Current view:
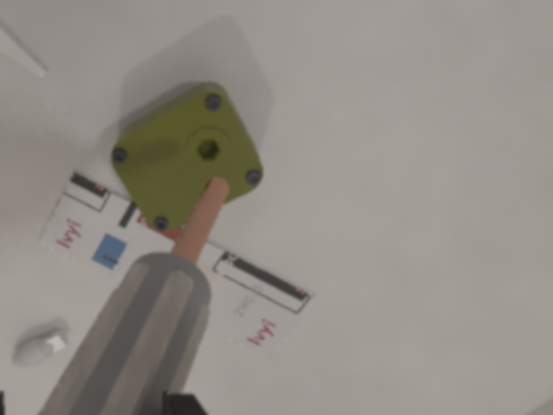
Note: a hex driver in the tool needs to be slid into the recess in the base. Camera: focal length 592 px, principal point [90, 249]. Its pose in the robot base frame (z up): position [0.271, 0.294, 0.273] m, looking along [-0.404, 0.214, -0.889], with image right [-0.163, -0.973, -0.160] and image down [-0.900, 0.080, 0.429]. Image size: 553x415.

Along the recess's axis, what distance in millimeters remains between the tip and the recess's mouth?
Can't tell exactly from this far: about 36 to 62 mm. A closer look would help.
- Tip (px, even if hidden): [218, 186]
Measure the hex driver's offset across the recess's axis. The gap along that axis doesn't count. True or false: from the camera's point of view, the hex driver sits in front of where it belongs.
True
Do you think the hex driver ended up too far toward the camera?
Yes
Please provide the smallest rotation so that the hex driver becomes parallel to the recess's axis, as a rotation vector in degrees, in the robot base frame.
[15, 7, 0]
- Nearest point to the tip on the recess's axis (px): [210, 191]
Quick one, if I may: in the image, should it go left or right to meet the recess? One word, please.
left
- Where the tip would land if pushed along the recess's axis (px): [214, 145]
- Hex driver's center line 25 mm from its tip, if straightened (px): [220, 213]
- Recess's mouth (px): [208, 150]
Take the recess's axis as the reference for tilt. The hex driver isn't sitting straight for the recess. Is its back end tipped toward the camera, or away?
Away
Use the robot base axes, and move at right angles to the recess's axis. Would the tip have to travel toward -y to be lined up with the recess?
No
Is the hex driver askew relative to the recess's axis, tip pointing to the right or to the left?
Right
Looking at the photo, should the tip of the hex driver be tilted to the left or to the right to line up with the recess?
To the left.
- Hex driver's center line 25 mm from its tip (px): [200, 222]
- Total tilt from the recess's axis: 16 deg
